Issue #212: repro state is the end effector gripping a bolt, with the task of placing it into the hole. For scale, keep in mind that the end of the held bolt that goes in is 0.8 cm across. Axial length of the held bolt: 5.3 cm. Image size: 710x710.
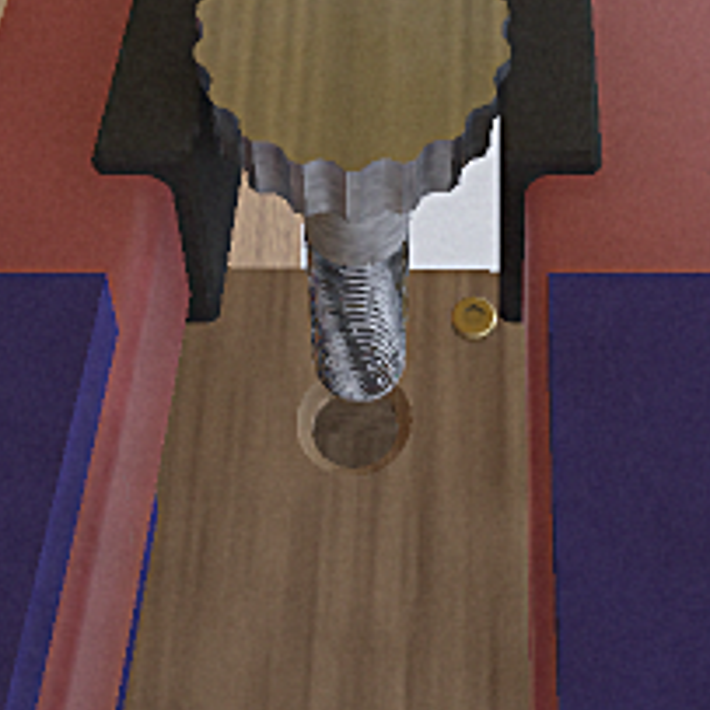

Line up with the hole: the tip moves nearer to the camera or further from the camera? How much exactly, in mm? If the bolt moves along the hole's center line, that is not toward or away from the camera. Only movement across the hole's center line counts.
Further, 0.3 mm
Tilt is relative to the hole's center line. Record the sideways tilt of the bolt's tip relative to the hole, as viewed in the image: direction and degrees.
Left, 2°
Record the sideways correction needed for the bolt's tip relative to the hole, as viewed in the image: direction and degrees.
Right, 2°
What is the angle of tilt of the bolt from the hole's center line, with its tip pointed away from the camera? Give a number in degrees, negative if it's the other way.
1
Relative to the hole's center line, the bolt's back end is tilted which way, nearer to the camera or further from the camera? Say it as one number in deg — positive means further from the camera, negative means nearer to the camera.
-1
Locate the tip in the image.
(359, 360)
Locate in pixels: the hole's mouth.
(354, 420)
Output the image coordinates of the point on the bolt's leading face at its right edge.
(403, 356)
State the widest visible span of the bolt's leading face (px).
89 px
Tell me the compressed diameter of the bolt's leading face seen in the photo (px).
83 px
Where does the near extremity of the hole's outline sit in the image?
(358, 463)
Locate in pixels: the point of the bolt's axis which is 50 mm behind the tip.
(354, 56)
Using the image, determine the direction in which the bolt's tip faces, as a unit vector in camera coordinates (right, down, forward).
[-0.06, 0.54, 0.84]
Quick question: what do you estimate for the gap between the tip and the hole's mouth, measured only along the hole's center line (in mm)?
14.6 mm
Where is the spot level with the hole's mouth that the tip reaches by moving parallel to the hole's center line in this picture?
(365, 422)
